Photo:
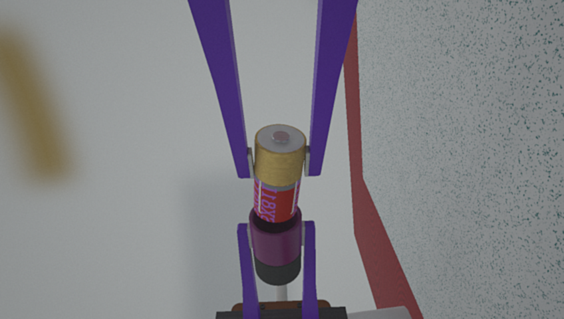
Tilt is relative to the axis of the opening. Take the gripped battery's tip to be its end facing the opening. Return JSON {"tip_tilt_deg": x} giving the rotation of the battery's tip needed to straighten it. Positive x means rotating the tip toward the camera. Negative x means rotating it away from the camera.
{"tip_tilt_deg": 3.9}

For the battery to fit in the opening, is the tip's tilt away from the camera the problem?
Yes

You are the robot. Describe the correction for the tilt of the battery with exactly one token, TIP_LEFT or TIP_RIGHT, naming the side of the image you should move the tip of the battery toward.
TIP_RIGHT

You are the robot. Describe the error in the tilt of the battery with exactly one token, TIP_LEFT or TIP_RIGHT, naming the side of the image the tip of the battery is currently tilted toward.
TIP_LEFT
